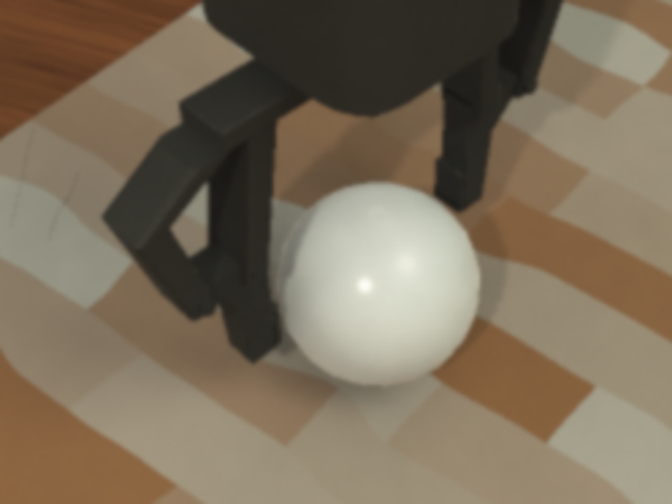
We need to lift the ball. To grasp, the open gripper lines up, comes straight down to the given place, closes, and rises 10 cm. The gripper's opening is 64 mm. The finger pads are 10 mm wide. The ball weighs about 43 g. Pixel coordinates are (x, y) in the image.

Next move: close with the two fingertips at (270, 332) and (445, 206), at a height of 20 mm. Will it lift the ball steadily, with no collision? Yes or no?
Yes
